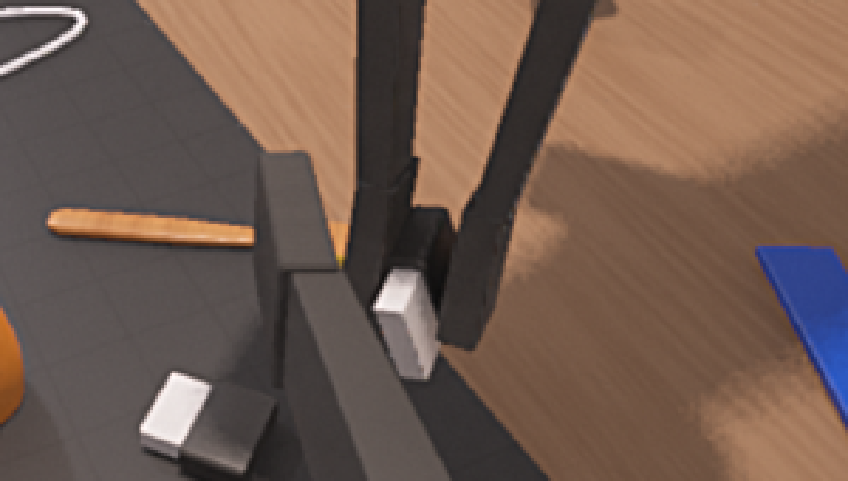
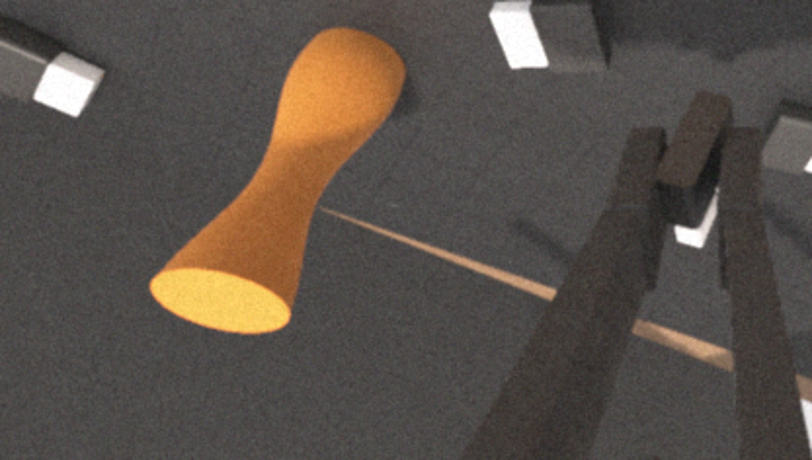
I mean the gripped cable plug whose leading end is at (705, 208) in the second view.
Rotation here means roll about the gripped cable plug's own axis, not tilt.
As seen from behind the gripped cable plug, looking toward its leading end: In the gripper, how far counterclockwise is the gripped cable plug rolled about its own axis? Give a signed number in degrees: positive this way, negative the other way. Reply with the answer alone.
-18
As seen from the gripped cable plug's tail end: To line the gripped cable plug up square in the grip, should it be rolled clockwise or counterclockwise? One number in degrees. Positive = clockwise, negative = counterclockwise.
-18
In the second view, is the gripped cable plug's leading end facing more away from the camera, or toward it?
Away
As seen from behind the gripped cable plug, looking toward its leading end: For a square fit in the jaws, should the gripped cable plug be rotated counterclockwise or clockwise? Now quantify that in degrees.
Counterclockwise, 18 degrees
